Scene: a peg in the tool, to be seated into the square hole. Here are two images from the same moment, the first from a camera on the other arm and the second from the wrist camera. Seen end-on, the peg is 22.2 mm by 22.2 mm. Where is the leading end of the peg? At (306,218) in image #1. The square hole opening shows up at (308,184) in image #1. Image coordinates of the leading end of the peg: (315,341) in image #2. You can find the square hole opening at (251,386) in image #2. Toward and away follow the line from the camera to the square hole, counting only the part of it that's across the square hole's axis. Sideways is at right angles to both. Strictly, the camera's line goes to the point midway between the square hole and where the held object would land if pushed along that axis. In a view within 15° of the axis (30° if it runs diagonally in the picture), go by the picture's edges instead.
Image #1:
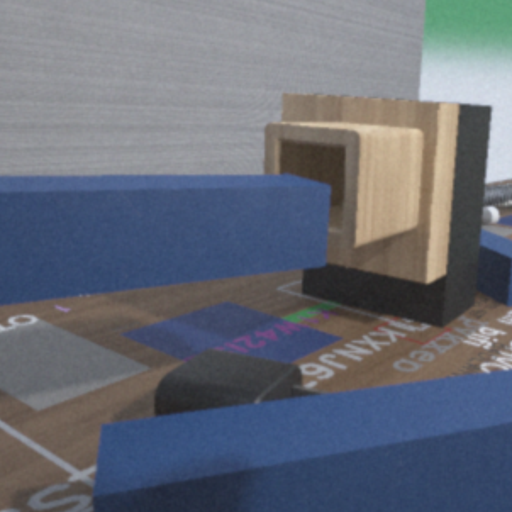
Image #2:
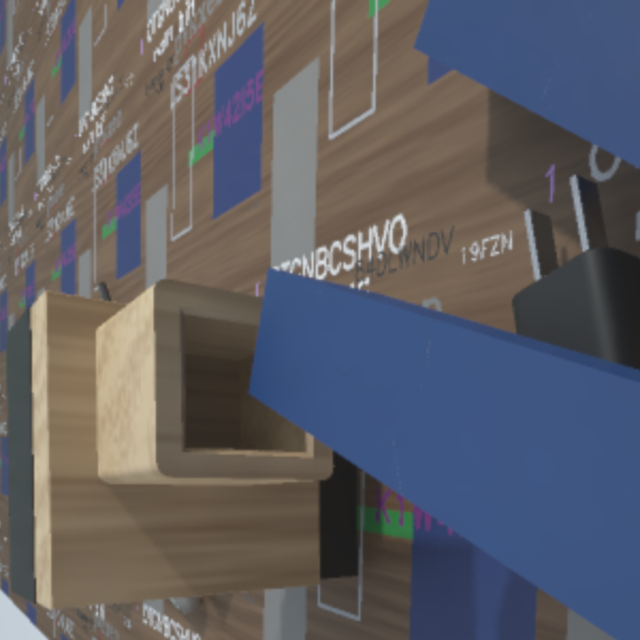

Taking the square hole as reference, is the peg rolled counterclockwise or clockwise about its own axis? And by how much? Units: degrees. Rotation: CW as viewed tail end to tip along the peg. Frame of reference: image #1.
Clockwise, 1°
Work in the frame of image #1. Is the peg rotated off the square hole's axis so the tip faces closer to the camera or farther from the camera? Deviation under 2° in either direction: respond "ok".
Closer
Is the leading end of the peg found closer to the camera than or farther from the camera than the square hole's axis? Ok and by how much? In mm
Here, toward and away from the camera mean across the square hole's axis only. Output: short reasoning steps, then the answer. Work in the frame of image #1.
Image #1: tip at (306,218), square hole at (308,184)
Image #2: tip at (315,341), square hole at (251,386)
Let g be the gap along the axis, d the offset away from image #1's camera, and s the offset downward in image #1
s ≈ 9.6 mm
In image #1 it looks 2.1 mm out along the axis: 0.61 g + 0.79 d - 0.03 s = 2.1
In image #2 it looks -4.2 mm across the axis (down is positive): 0.99 d + 0.11 s = -4.2
Solving: g = 10.8 mm, d = -5.3 mm
Answer: Closer, 5.3 mm
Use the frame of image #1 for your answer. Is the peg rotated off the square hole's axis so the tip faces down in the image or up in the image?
Down
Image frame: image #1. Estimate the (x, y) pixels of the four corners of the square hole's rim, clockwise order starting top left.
(278,141), (344,148), (340,229), (276,218)
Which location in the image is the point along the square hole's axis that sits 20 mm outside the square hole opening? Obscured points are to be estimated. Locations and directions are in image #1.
(264,191)
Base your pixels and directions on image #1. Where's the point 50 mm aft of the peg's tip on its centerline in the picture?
(117,229)
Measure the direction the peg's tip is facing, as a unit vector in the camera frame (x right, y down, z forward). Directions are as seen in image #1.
[0.75, -0.06, 0.65]
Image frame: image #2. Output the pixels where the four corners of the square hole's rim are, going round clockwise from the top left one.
(185,312), (307,333), (309,452), (187,447)
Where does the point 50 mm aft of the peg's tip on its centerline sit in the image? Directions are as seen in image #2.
(475,413)
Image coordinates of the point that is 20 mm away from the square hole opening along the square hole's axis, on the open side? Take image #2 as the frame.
(300,371)
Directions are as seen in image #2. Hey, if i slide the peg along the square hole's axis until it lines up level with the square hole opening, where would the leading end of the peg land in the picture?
(288,351)
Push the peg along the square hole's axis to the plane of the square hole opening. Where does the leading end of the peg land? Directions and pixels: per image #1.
(329,213)
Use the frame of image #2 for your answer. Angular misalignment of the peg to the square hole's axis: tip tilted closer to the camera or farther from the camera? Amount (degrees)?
Farther, 10°
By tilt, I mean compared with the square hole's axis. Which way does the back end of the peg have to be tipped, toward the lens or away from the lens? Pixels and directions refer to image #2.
Away from the lens
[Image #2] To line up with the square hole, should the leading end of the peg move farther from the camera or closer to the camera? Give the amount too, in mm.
Closer, 10.2 mm
